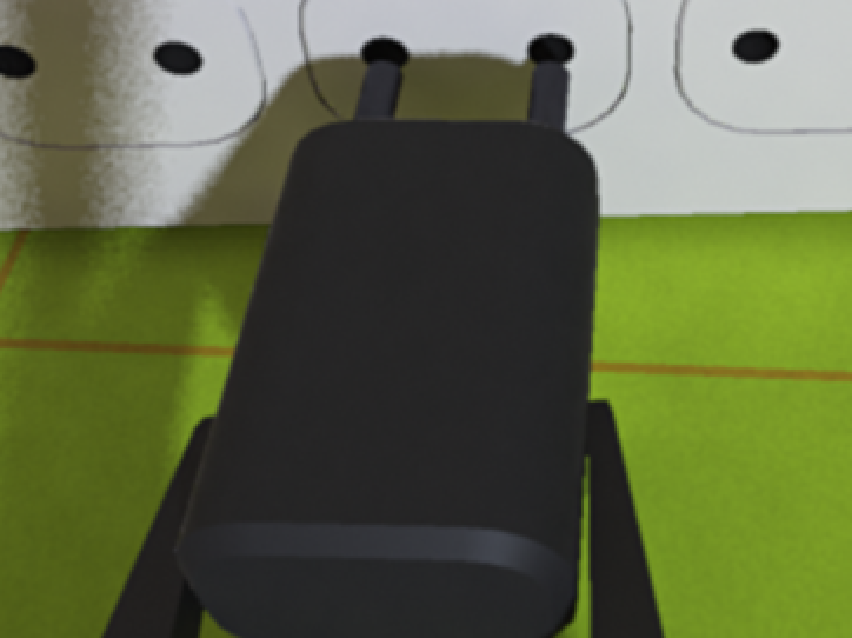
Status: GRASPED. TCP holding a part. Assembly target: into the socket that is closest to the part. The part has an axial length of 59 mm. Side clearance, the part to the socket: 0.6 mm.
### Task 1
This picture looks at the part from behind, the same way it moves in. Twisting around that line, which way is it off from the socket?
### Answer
Counterclockwise.

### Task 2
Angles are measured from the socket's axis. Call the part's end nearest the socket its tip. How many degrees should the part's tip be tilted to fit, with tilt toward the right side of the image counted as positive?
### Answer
-4°

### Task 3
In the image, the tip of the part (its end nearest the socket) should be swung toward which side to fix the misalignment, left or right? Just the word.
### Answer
left

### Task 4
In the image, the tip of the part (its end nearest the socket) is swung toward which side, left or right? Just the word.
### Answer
right
